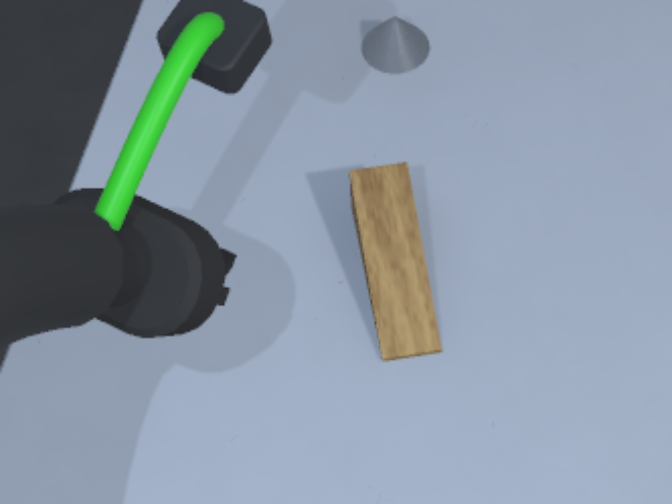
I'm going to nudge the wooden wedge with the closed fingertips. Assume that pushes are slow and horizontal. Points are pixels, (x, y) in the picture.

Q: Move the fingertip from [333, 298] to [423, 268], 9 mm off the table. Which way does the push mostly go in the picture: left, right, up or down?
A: right

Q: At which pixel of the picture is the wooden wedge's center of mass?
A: [390, 244]

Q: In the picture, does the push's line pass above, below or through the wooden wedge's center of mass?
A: Below it

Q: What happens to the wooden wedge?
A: It slides, and turns counterclockwise by about 40° (seen from above).
